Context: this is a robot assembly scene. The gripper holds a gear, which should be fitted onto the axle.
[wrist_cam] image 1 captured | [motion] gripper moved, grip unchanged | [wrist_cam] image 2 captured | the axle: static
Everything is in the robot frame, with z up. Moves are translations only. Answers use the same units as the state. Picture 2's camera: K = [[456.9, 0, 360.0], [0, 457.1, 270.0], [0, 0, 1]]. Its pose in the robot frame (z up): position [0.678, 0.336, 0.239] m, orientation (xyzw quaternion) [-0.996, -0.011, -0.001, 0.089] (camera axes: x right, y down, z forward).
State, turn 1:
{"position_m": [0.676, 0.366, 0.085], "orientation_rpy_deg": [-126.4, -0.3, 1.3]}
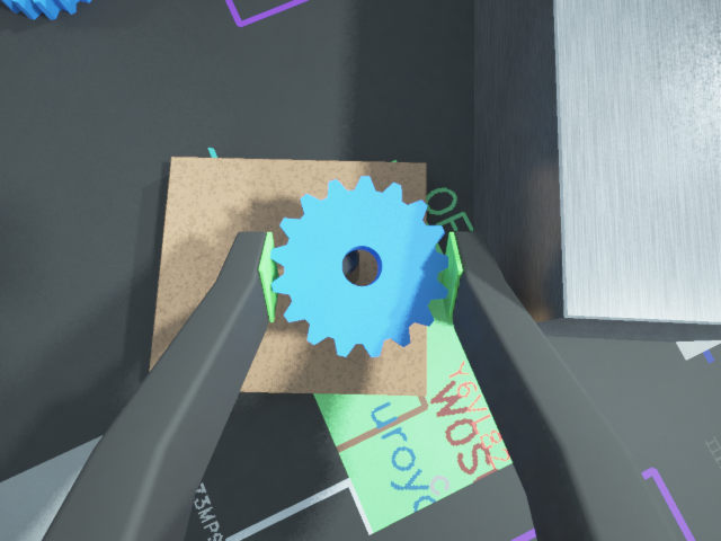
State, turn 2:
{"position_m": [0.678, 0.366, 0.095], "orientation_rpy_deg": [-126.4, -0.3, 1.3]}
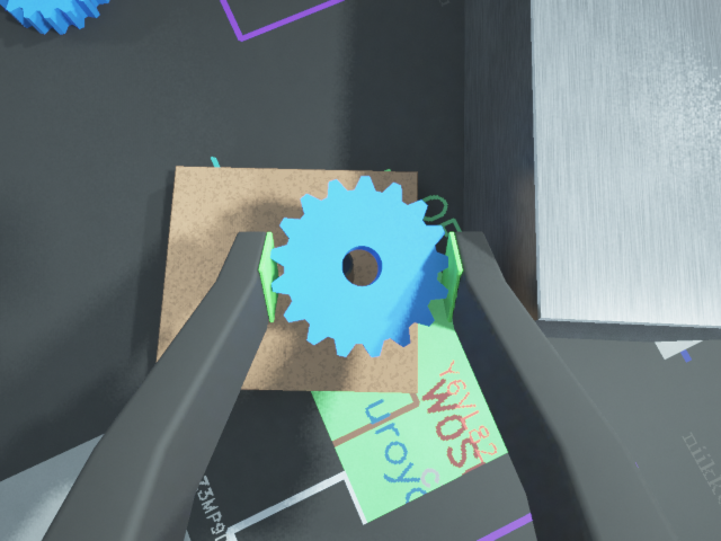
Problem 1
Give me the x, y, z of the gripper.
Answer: [0.678, 0.366, 0.095]
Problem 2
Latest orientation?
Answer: [-126.4, -0.3, 1.3]
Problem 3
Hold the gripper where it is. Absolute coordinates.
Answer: [0.678, 0.366, 0.095]
